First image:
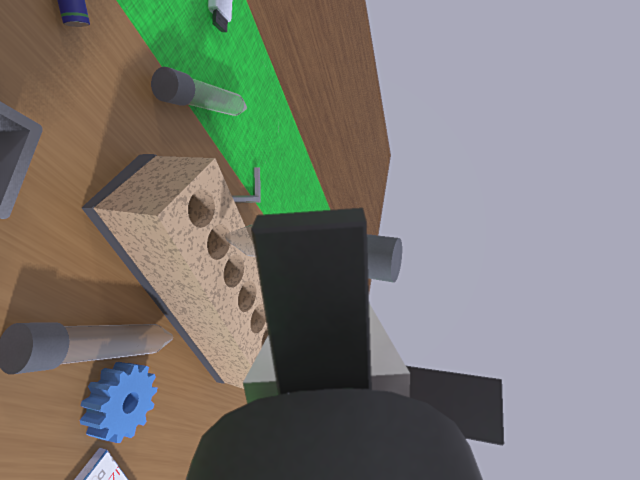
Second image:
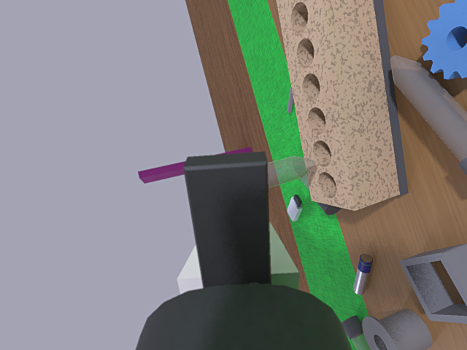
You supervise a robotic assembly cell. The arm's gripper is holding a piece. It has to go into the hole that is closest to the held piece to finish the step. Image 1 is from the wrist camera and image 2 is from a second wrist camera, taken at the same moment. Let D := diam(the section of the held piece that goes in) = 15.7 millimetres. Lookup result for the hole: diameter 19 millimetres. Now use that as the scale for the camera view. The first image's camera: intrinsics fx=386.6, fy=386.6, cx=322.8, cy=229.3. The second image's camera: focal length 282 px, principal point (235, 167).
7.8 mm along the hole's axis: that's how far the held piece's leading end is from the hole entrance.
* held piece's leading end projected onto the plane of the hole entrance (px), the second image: (322, 160)
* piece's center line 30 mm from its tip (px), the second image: (276, 173)
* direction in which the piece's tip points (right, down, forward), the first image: [-0.91, -0.10, 0.40]
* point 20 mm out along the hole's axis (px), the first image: (251, 246)
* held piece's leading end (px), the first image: (227, 237)
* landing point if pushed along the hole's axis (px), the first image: (215, 235)

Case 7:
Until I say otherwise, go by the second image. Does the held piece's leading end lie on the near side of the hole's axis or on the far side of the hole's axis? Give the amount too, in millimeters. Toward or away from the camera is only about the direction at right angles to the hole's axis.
far side, 0.8 mm
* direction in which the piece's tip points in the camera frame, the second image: [0.91, -0.23, 0.35]
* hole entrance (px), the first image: (219, 241)
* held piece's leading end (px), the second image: (313, 162)
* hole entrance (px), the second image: (321, 153)
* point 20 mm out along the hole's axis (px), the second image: (297, 159)
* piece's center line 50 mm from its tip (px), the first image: (316, 249)
